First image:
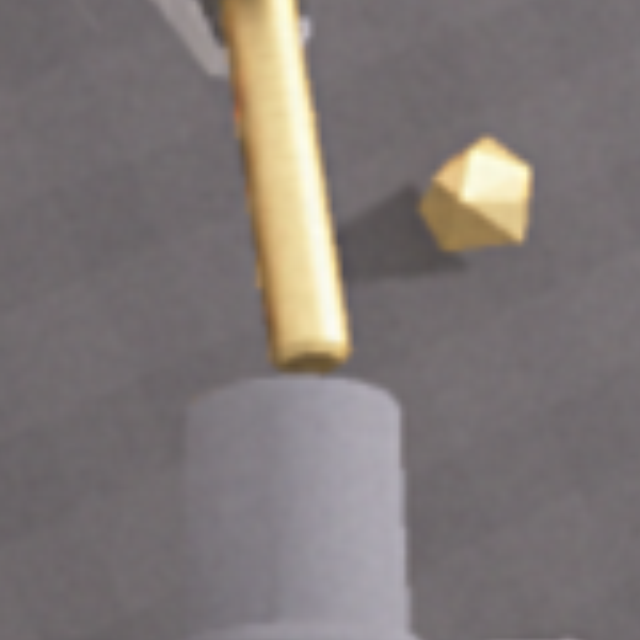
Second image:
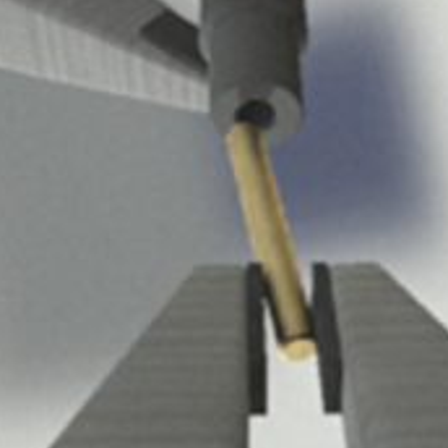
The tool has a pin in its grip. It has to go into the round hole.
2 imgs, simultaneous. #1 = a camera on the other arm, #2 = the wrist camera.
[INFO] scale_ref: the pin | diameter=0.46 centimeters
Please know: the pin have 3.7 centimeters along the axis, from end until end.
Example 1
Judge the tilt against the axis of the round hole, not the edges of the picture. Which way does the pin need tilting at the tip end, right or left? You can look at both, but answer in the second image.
Right
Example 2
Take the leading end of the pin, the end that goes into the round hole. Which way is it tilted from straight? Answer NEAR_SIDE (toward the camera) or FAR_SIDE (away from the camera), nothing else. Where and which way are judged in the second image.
FAR_SIDE
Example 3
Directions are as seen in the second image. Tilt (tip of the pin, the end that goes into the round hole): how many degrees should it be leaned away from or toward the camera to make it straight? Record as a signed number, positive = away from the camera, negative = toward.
-5°
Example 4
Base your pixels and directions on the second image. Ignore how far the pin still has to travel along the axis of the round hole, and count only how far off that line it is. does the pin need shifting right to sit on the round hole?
yes
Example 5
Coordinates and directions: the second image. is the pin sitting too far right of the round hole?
no
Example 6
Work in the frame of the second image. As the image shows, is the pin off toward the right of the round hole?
No
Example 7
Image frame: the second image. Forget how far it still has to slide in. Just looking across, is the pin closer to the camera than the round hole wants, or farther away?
farther away
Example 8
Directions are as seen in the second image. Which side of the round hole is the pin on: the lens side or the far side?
the far side
